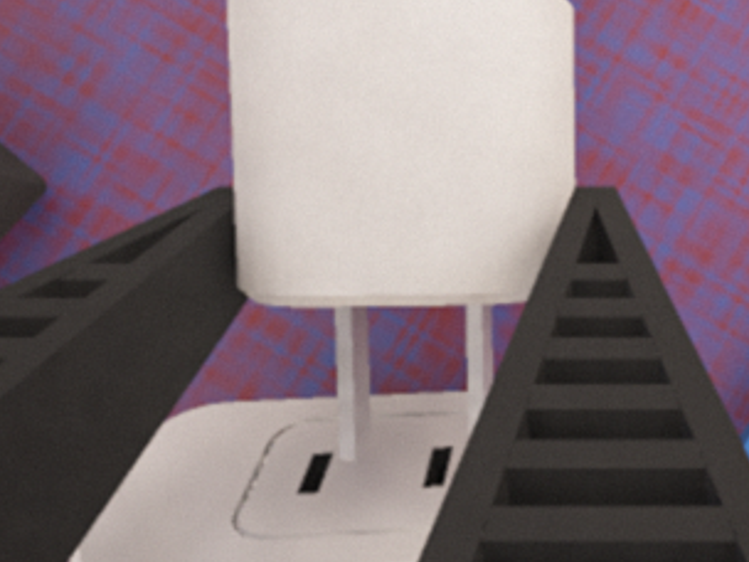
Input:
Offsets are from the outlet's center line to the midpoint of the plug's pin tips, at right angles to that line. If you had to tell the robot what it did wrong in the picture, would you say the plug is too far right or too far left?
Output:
I'd say it's too far right.
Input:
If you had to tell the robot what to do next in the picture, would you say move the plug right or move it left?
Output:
I'd say move it left.
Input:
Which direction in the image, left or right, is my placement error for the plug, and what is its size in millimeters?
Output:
Right, 4.4 mm
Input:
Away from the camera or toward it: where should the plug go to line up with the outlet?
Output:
Away from it
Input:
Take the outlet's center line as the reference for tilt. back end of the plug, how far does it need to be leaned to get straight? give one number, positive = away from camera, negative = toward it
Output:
-19°
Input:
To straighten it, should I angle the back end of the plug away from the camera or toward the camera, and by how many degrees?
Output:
Toward the camera, 19 degrees
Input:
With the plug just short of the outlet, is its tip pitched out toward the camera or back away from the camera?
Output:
Out toward the camera
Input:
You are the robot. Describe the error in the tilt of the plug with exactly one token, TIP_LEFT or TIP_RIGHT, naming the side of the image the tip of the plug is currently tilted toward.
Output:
TIP_LEFT
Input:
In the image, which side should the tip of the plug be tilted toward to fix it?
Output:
Right
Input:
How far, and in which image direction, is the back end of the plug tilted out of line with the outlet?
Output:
7° to the right
